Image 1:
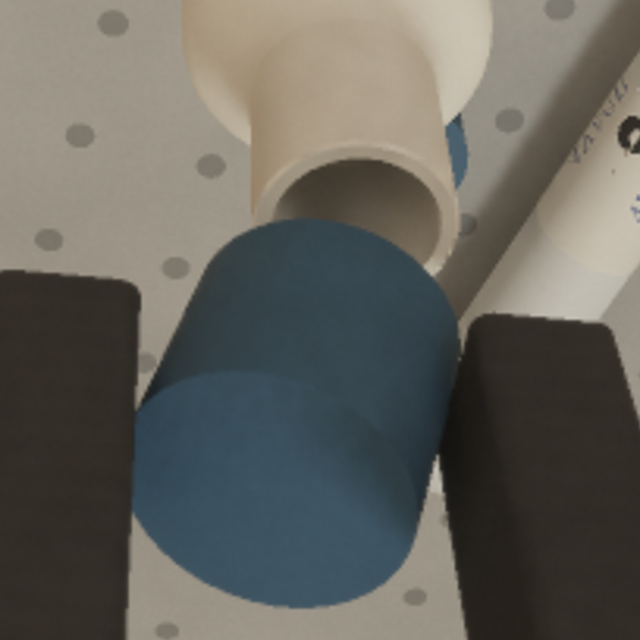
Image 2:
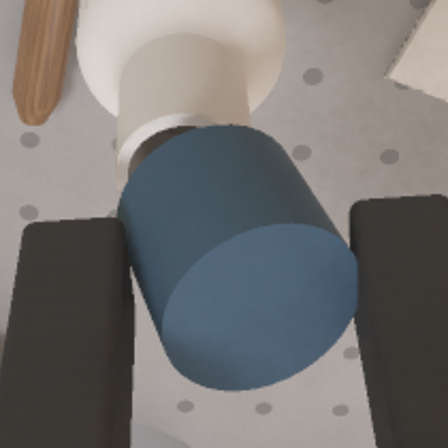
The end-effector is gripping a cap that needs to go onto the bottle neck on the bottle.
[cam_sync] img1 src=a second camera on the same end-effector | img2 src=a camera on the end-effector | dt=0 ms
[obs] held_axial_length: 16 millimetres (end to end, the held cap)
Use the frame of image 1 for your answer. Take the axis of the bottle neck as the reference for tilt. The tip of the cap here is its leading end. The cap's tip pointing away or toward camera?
away
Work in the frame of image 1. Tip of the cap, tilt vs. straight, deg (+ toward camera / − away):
-4°
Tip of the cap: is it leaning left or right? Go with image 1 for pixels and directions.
Right.
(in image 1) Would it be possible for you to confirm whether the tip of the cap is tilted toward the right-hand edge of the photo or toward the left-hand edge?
It is tilted toward the right-hand edge.
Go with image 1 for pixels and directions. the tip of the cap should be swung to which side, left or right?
left
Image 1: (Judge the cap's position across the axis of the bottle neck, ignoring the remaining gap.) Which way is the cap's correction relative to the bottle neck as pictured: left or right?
Right
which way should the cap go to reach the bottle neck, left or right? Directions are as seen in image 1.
right
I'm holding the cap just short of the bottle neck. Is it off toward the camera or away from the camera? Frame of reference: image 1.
It's off away from the camera.
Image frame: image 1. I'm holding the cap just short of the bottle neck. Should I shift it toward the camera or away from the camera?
I should shift it toward the camera.
